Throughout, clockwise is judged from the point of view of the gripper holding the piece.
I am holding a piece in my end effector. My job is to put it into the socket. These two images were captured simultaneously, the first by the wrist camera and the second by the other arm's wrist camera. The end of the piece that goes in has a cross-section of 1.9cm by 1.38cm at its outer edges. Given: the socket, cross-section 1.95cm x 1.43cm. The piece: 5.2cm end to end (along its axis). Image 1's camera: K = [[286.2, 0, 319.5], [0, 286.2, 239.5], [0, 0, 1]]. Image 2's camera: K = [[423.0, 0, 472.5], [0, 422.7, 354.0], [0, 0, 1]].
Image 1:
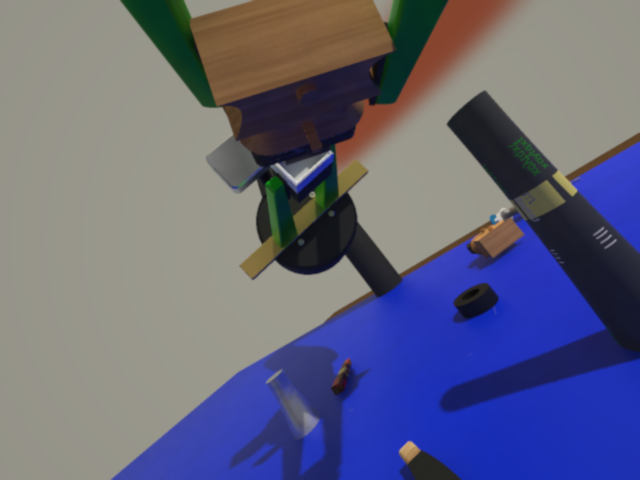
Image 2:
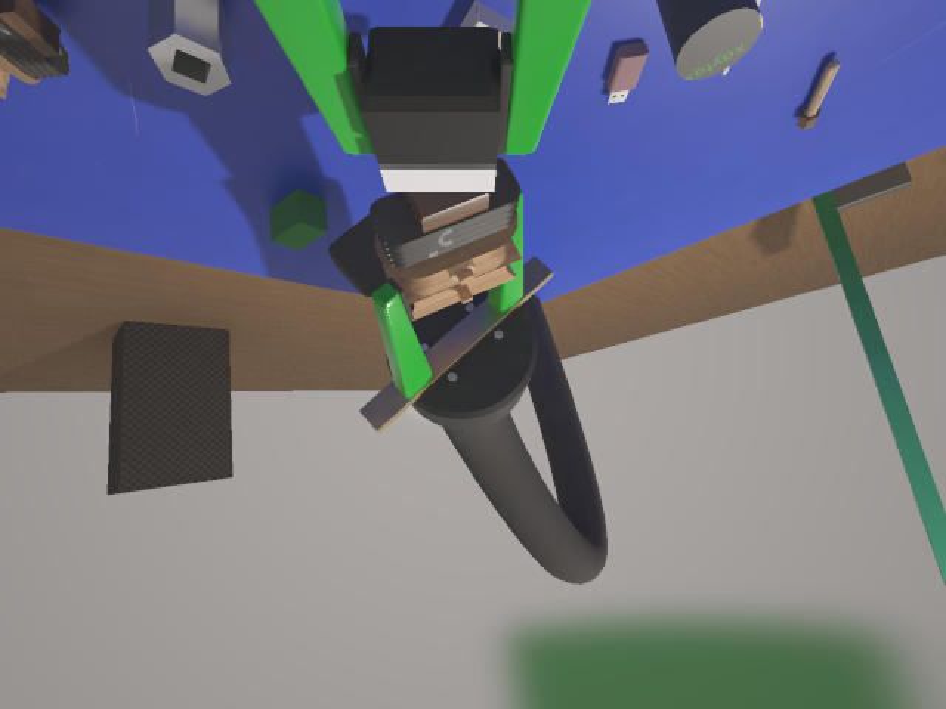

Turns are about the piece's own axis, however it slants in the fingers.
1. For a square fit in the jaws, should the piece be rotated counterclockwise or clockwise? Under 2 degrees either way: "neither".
clockwise

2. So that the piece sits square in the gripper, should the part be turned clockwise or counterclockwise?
clockwise
